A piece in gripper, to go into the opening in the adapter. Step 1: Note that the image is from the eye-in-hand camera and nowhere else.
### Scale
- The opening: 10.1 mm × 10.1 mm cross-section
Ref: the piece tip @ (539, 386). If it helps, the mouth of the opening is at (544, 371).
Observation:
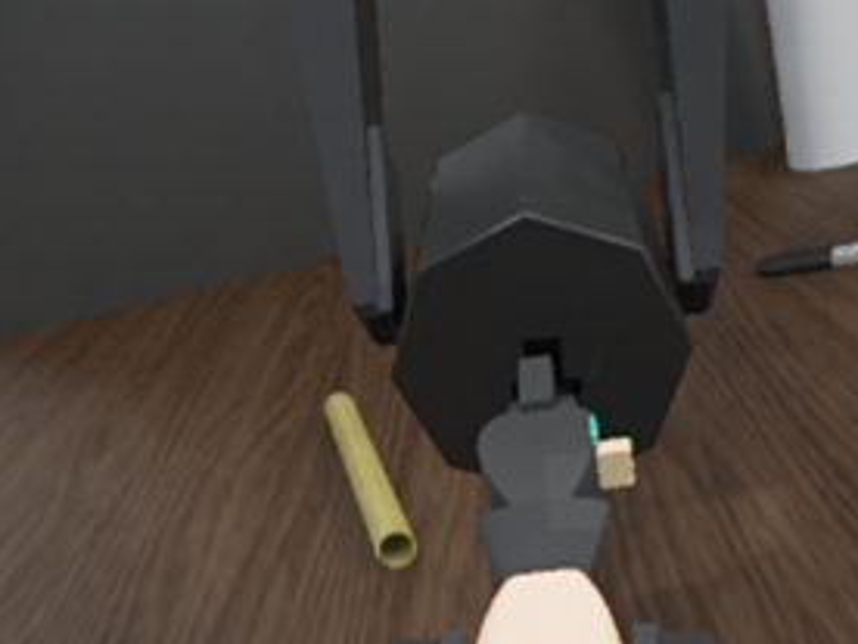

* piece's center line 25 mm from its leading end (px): (542, 480)
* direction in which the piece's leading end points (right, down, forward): [-0.02, -0.56, 0.83]
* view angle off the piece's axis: 26°
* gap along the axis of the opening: 8.0 mm
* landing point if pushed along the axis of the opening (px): (538, 361)
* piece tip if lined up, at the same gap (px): (546, 397)
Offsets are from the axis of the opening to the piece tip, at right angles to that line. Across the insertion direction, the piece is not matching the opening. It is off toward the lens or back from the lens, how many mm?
Toward the lens, 1.6 mm.
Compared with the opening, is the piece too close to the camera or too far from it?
Too close
